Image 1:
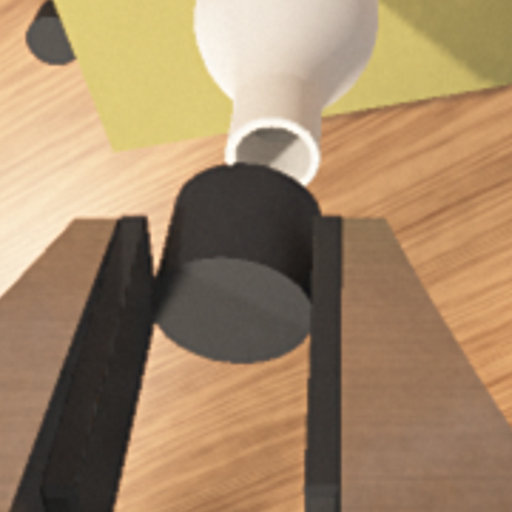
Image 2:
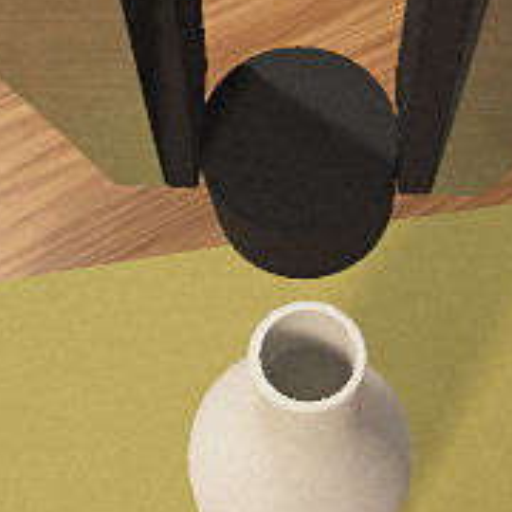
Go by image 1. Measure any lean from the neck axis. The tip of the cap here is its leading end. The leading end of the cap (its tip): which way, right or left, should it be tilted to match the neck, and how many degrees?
Left, 2°

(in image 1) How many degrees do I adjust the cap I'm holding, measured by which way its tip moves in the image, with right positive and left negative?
-2°

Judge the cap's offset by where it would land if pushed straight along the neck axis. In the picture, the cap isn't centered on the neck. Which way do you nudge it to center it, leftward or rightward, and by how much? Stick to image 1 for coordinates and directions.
Rightward, 1.8 mm

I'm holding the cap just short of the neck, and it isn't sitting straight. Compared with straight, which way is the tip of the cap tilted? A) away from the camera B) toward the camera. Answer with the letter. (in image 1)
B

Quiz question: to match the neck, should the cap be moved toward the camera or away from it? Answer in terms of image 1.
Away from it
